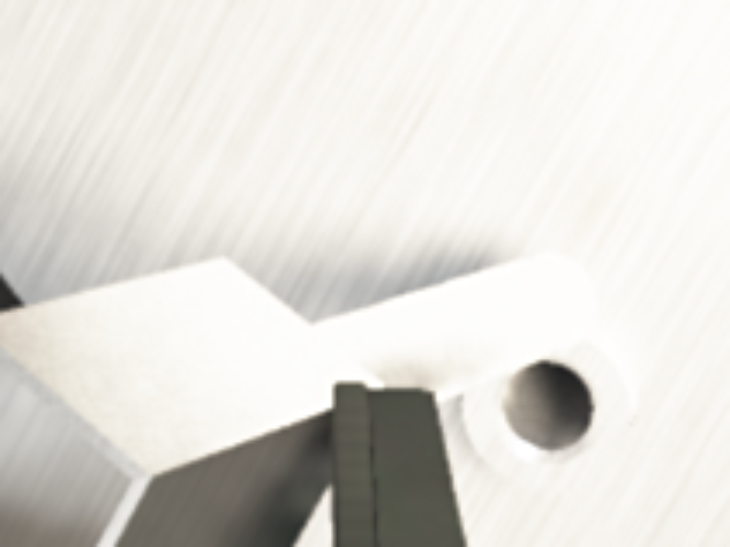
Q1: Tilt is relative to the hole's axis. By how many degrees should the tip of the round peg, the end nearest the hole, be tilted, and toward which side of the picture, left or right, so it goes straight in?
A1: 18° to the left
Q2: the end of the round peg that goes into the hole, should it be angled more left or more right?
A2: left
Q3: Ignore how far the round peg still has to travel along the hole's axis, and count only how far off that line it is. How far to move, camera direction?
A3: 11.1 mm away from the camera.
